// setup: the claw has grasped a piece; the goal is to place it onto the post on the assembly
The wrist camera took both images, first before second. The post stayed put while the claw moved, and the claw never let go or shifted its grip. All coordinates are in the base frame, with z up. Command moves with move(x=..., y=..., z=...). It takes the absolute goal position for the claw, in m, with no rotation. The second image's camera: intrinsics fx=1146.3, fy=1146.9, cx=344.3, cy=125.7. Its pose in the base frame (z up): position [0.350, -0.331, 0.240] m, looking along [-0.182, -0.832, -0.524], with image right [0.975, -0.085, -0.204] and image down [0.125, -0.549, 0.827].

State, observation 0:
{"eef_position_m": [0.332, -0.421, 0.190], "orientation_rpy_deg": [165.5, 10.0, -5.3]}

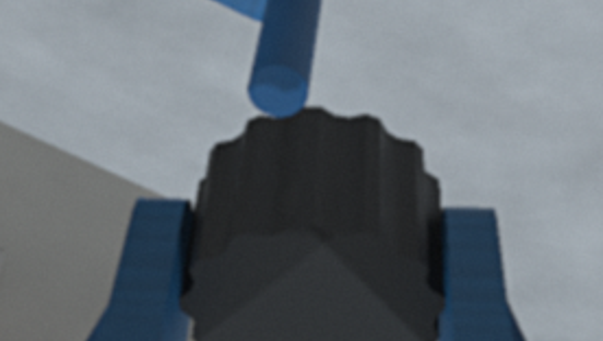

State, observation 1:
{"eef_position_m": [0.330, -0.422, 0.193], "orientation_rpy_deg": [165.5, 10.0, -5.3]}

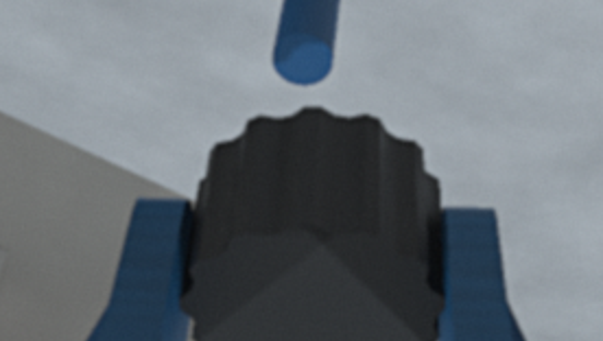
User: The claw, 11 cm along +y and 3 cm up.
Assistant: move(x=0.330, y=-0.312, z=0.223)
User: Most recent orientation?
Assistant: [165.5, 10.0, -5.3]
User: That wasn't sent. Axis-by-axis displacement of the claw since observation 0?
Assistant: [-0.002, -0.001, 0.003]
